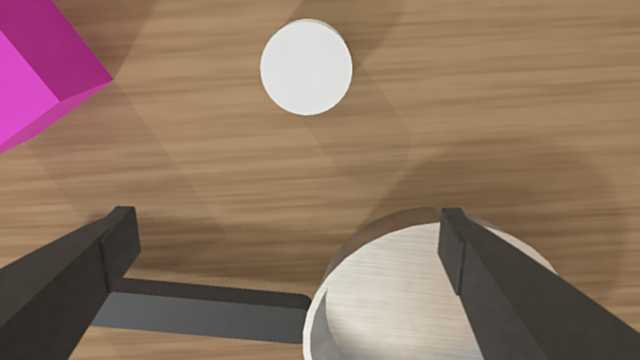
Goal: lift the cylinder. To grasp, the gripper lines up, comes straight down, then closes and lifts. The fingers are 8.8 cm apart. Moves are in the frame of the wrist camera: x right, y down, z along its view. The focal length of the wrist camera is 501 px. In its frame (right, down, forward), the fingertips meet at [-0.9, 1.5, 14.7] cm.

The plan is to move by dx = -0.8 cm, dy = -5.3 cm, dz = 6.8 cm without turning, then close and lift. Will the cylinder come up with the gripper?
No.

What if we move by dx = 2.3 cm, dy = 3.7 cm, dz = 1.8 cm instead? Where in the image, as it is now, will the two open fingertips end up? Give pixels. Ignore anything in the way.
[228, 336] and [497, 338]

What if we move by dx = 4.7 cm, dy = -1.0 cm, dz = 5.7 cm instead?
[304, 192] and [520, 193]

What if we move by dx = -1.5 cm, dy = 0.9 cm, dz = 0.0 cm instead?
[87, 260] and [387, 262]

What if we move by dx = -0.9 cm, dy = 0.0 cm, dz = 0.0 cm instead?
[106, 229] and [407, 231]
